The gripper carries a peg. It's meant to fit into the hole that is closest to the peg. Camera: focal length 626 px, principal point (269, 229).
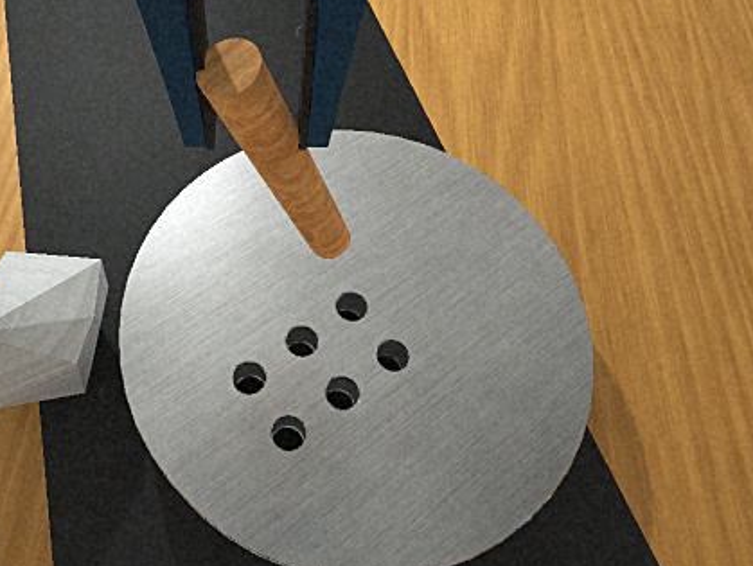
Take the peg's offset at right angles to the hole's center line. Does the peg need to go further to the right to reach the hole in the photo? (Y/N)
N
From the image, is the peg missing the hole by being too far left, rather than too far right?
No
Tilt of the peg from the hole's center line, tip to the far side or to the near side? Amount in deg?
Far side, 10 degrees
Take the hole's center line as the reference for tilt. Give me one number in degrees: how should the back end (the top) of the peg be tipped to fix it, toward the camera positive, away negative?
-10°
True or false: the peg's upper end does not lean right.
true
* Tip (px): (329, 239)
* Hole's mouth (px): (302, 340)
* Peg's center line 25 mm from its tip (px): (308, 203)
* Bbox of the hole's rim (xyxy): [286, 325, 318, 355]
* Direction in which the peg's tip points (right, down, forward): [0.30, 0.37, 0.88]
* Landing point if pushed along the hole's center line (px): (311, 343)
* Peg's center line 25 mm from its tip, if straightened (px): (338, 189)
